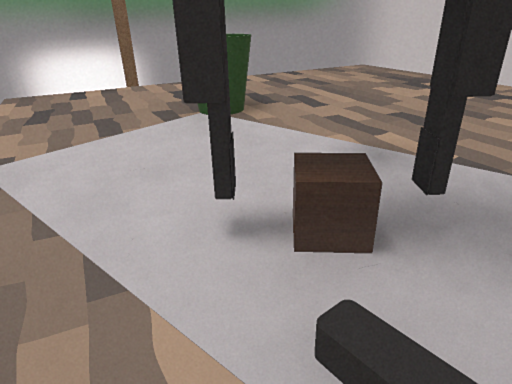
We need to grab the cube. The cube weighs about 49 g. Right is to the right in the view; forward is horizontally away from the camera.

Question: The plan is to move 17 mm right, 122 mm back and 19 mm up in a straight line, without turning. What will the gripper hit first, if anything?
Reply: Nothing
